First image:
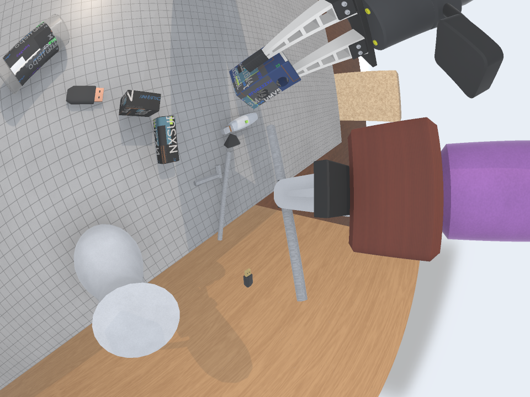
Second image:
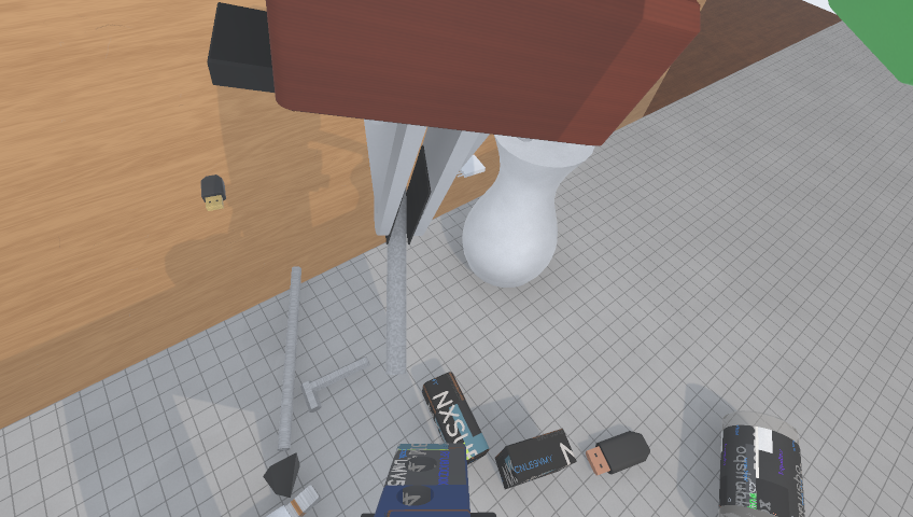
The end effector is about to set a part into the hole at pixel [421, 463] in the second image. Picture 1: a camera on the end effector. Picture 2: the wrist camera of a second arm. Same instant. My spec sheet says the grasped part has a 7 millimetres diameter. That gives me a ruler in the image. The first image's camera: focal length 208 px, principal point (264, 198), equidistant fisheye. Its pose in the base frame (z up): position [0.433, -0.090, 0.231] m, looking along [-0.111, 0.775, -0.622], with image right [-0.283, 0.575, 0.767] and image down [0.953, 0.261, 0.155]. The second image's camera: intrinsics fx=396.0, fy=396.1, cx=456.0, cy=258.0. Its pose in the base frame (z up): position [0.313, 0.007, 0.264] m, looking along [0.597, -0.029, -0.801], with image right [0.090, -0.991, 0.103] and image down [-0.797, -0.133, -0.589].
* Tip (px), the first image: (270, 127)
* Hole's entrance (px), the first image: (263, 94)
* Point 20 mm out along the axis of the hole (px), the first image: (270, 110)
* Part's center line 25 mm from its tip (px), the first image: (276, 155)
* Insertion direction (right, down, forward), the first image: [-0.26, -0.91, 0.33]
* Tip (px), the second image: (396, 373)
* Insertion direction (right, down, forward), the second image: [0.00, 1.00, -0.05]
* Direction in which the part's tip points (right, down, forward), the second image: [0.02, 0.98, -0.19]
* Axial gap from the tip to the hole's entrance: 27 mm
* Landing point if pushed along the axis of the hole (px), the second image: (395, 453)
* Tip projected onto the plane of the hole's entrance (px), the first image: (261, 104)
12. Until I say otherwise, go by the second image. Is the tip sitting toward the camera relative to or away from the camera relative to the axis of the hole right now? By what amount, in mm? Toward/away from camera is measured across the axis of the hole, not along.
Away, 9 mm
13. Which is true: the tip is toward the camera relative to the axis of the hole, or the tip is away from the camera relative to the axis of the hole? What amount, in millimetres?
Away, 9 mm
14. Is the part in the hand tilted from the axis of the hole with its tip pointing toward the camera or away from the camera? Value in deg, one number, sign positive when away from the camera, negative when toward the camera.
-8.1
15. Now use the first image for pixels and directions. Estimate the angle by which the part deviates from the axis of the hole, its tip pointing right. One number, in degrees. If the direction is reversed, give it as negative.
7.3
